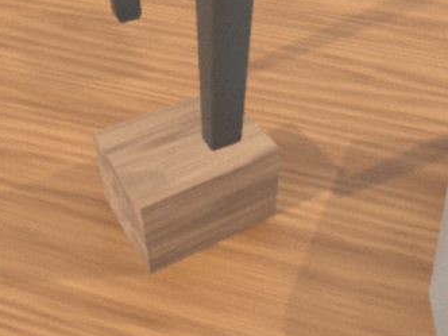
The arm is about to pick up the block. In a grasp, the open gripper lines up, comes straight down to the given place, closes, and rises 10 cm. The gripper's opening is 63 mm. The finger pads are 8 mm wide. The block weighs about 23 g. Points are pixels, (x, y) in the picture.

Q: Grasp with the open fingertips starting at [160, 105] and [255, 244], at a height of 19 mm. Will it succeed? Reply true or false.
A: true
